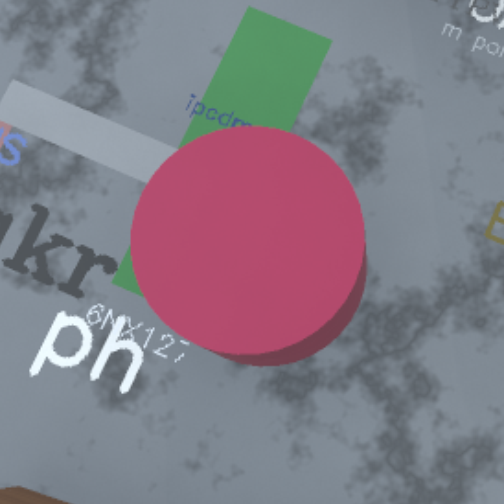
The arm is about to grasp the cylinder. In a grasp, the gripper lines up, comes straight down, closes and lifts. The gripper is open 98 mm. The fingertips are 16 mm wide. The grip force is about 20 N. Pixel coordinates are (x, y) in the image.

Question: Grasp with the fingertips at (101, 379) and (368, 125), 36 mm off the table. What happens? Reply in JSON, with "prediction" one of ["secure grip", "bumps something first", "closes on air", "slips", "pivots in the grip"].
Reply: {"prediction": "secure grip"}
